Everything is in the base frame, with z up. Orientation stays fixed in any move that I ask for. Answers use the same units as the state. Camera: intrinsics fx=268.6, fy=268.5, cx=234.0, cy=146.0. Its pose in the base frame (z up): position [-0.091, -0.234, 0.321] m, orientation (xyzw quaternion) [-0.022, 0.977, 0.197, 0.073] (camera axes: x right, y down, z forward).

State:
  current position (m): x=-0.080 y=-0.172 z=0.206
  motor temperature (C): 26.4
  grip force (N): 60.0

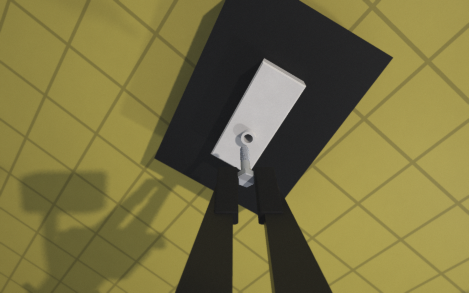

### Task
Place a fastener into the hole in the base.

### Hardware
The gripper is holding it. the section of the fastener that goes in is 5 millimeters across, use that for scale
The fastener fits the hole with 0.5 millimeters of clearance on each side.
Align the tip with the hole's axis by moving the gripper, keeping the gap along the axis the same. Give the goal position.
x=-0.080 y=-0.171 z=0.206
